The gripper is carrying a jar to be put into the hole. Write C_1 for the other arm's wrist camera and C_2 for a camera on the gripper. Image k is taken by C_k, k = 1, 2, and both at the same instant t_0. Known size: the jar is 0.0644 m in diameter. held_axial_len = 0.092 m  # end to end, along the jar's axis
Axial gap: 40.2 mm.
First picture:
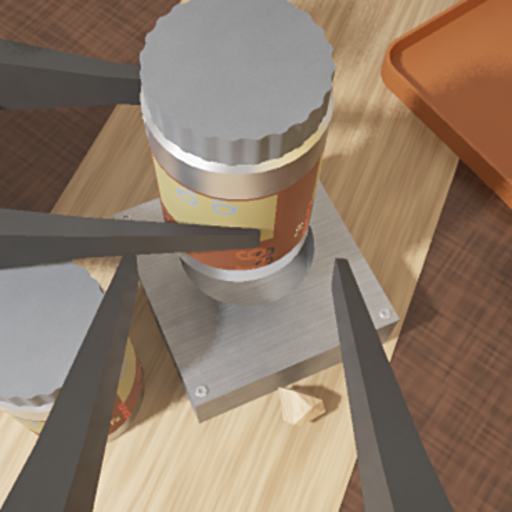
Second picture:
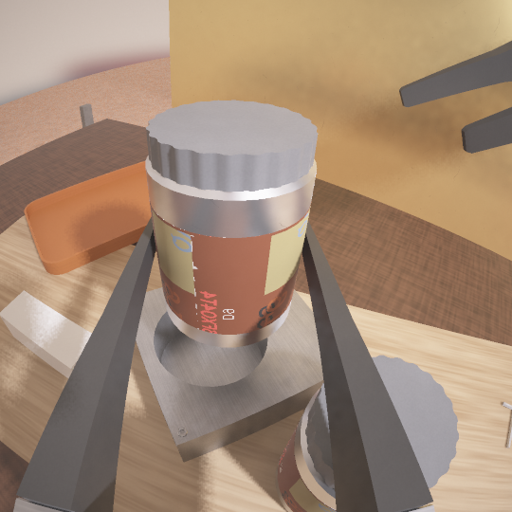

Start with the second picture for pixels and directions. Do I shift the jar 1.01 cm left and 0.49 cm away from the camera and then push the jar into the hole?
Yes. It's already straight, so go ahead.
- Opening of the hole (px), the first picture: [246, 243]
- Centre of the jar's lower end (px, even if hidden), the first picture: [237, 219]
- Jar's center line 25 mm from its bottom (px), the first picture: [237, 186]
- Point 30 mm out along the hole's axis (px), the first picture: [247, 212]
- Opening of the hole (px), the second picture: [210, 336]
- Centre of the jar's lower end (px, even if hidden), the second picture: [228, 298]
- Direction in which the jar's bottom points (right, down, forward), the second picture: [-0.03, 0.76, 0.65]
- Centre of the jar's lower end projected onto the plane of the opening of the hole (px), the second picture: [227, 342]
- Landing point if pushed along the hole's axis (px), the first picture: [237, 261]
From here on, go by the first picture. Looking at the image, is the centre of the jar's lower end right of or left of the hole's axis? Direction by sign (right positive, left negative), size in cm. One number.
-0.47
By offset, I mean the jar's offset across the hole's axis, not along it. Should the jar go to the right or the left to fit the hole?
It should go to the right.
